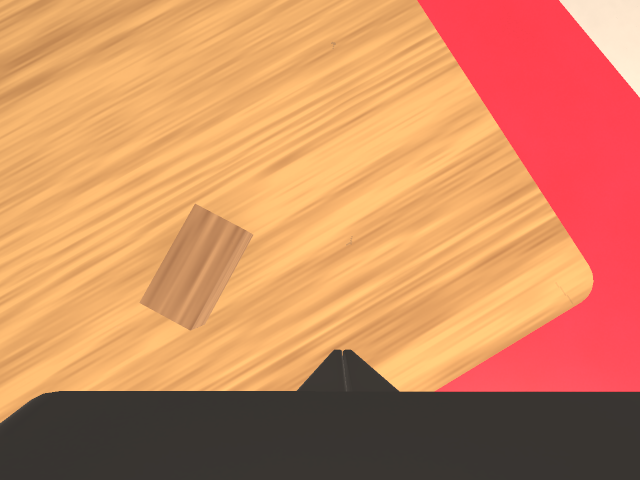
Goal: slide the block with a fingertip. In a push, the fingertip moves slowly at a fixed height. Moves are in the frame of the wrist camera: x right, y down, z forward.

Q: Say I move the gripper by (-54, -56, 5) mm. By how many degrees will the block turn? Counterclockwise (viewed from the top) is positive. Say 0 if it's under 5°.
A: 46
